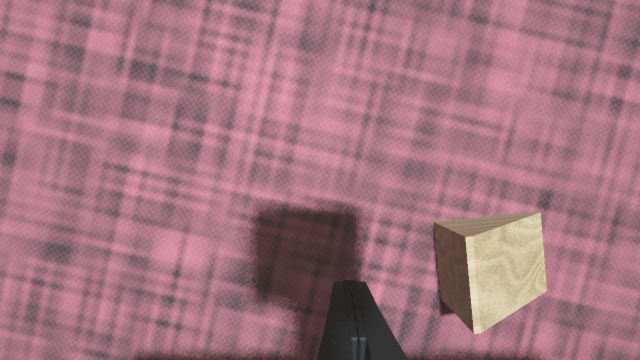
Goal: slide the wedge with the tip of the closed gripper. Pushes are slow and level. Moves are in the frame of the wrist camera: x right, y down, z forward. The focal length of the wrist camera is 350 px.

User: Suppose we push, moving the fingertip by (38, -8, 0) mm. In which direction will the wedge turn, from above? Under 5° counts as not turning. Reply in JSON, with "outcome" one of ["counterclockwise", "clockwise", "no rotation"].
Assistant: {"outcome": "no rotation"}
